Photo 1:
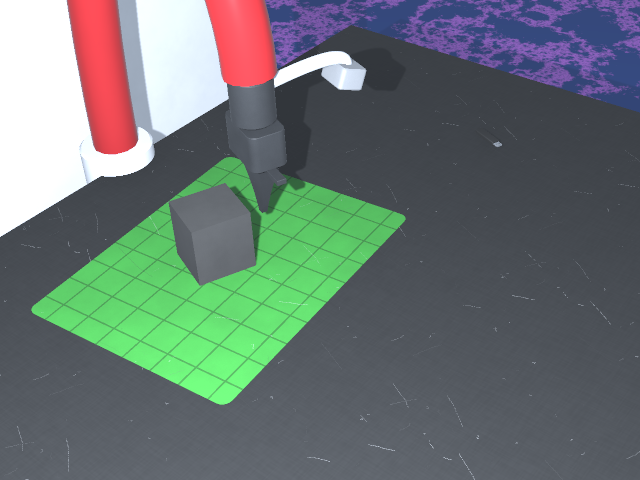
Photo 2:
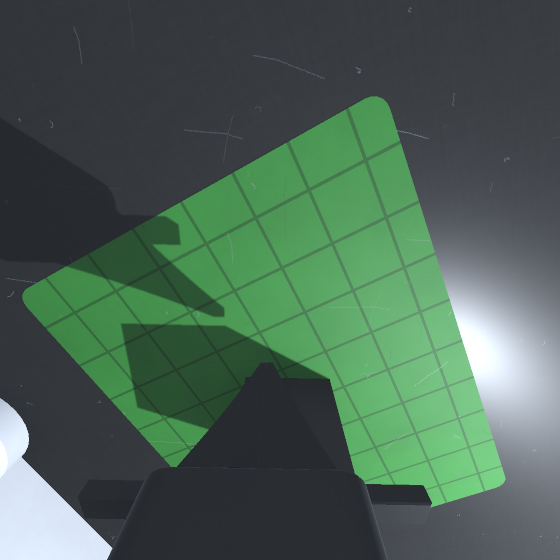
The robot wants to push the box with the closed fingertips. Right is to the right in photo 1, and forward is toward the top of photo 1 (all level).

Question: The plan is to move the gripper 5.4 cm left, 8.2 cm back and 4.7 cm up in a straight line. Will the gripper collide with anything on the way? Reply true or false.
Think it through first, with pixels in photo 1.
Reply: Path of the gripper's tip: (263, 211) to (200, 223)
Height above the table: 3.0 cm to 7.7 cm
After 3.6 cm, a finger hits the box at (242, 203).
Answer: true
